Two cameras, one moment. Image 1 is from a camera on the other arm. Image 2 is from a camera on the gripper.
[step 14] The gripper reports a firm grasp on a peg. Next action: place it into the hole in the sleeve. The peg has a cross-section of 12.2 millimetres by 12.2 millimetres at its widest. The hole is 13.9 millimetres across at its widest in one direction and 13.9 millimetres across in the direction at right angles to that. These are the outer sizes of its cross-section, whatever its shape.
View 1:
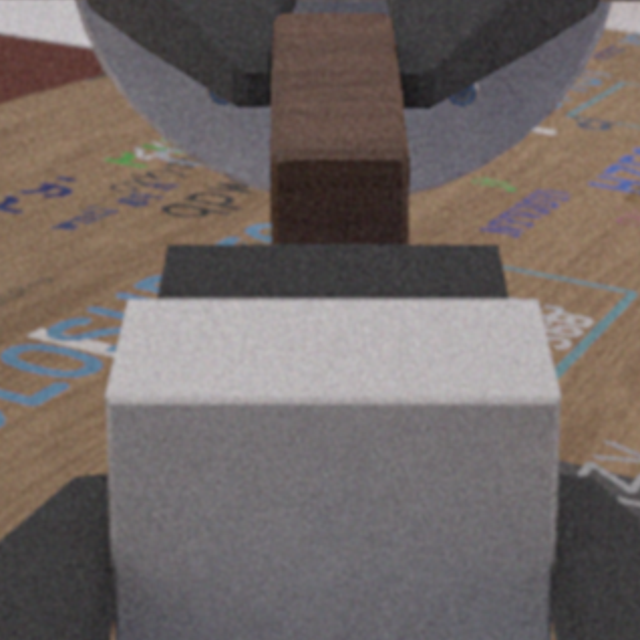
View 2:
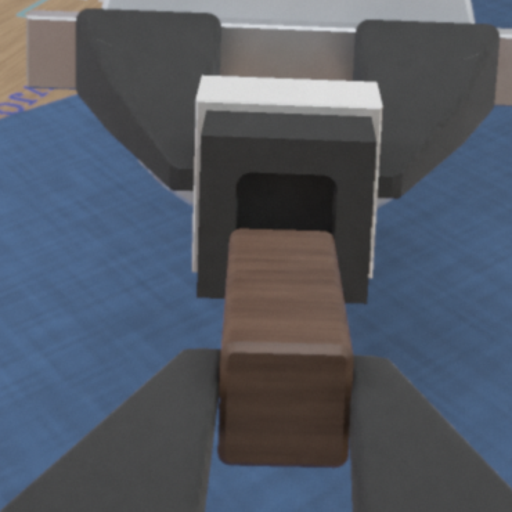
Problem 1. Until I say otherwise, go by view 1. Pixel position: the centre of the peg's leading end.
(340, 215)
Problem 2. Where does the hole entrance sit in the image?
(333, 392)
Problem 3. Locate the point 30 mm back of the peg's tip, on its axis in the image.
(333, 73)
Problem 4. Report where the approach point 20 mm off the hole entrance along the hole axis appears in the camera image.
(333, 270)
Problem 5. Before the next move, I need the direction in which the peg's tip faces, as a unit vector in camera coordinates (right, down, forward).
[0.02, 0.34, -0.94]
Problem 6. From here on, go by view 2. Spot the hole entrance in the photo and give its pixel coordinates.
(285, 221)
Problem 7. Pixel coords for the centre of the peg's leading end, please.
(280, 278)
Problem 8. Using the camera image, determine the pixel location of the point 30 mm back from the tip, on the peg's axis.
(284, 398)
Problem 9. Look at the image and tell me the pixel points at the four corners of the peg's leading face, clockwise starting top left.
(235, 232), (328, 235), (324, 322), (232, 320)
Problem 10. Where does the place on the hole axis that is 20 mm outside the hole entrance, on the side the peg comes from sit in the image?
(284, 286)
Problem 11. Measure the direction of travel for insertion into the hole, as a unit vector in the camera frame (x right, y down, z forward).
[-0.01, -0.23, 0.97]
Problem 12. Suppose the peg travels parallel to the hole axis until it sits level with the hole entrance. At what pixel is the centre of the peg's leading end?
(281, 200)
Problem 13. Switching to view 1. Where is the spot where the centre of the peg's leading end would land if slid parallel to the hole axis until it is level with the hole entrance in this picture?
(341, 354)
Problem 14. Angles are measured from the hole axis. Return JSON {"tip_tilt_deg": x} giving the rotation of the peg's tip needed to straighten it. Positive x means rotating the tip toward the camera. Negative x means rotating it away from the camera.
{"tip_tilt_deg": 4}
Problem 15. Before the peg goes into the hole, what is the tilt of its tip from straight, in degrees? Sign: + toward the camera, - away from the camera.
-4°
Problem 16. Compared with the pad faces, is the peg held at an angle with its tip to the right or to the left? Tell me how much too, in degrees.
Right, 2 deg
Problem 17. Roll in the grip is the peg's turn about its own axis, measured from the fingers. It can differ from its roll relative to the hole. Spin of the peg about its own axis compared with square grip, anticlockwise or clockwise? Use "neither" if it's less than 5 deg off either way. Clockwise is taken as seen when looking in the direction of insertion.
neither
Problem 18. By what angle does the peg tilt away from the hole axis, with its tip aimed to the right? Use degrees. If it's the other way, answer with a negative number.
1
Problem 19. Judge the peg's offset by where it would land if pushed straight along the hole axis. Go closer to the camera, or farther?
Farther.
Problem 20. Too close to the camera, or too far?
Too close.
